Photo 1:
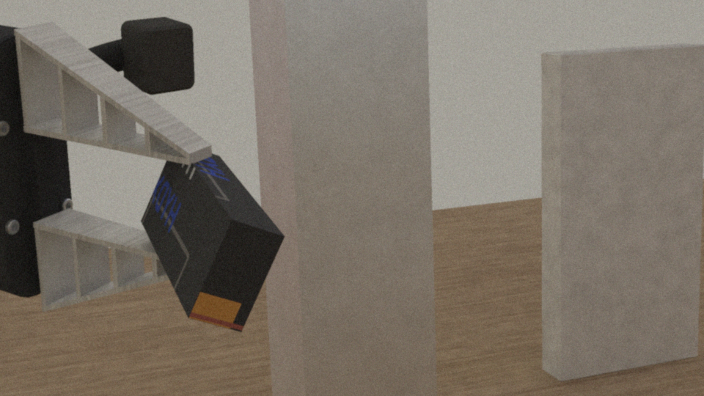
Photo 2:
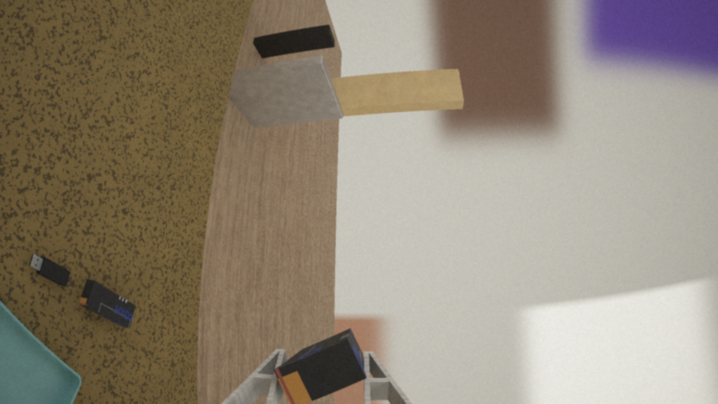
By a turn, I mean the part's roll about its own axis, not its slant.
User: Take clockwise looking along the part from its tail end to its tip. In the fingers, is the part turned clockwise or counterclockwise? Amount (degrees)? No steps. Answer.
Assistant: Counterclockwise, 25 deg
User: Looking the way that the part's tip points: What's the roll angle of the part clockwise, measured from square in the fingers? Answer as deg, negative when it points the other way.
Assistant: -25
